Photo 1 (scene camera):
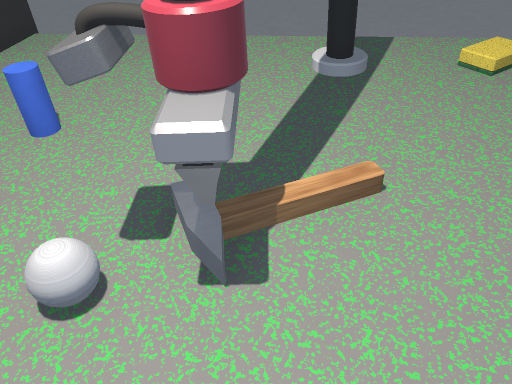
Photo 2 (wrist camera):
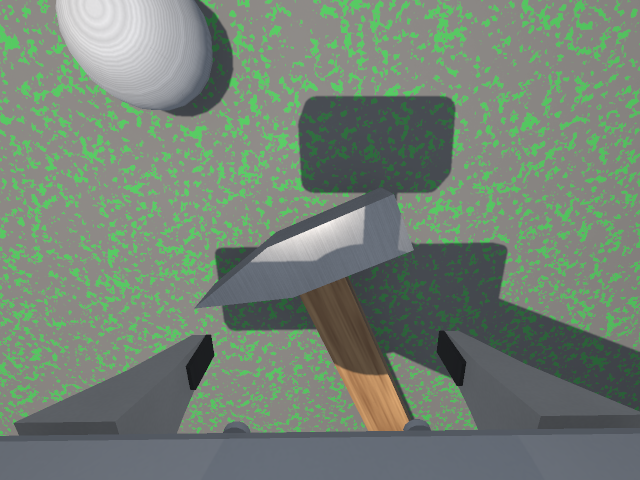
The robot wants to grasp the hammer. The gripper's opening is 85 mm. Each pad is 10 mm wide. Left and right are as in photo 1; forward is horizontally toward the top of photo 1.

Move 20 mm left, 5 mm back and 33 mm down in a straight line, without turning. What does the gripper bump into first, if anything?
Nothing
